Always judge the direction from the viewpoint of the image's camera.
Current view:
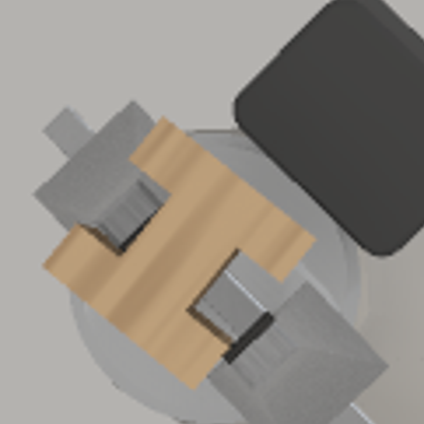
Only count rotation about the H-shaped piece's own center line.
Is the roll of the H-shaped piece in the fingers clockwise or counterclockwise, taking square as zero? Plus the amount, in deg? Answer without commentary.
7° counterclockwise
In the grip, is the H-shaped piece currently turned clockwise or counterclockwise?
Counterclockwise
